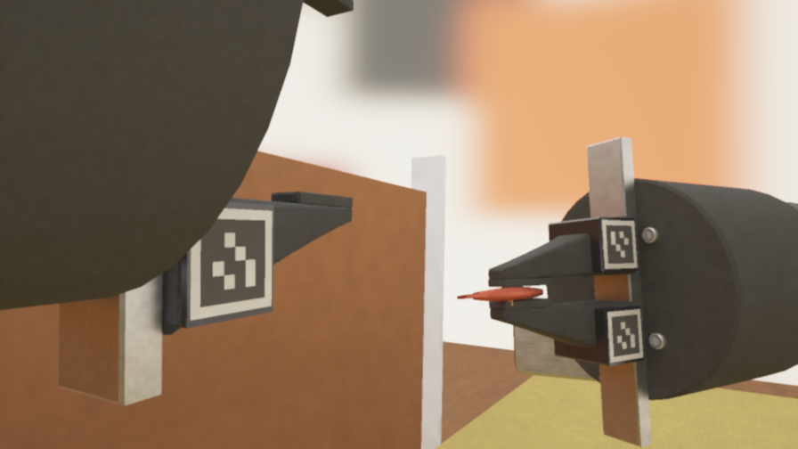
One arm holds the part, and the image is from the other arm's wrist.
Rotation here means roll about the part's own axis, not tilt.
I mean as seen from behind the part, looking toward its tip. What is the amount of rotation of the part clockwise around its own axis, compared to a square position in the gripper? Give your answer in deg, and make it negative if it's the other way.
7
